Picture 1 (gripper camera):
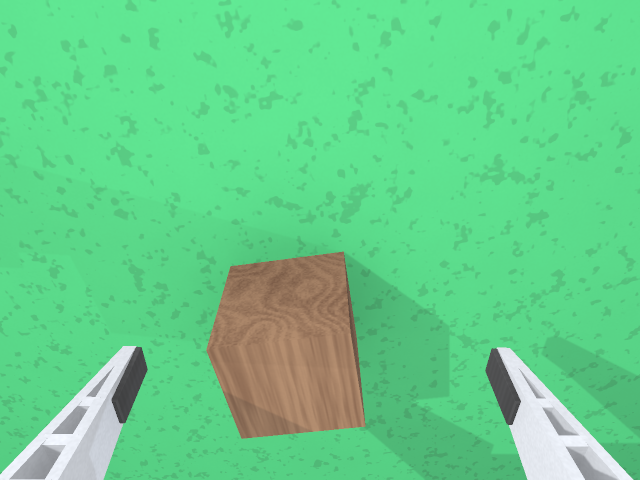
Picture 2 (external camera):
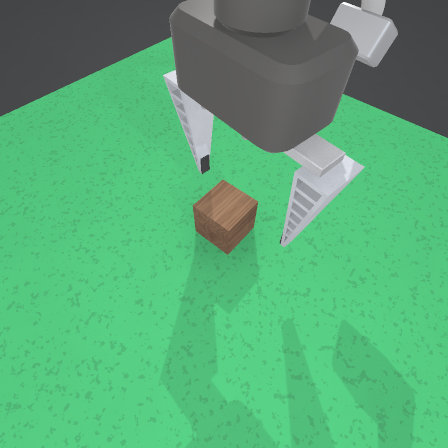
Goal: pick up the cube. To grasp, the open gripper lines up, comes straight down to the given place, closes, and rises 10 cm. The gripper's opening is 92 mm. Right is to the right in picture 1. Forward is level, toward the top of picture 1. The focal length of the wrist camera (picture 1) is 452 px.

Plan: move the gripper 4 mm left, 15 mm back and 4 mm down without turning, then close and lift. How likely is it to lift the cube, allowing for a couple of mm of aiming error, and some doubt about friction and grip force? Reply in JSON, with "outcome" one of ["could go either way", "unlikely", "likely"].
{"outcome": "likely"}

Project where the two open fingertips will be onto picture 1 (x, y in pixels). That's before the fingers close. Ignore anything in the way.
[147, 384] and [461, 385]

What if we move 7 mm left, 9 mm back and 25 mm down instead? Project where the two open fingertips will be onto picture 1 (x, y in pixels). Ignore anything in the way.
[154, 320] and [437, 322]

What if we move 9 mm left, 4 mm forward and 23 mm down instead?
[138, 292] and [438, 294]
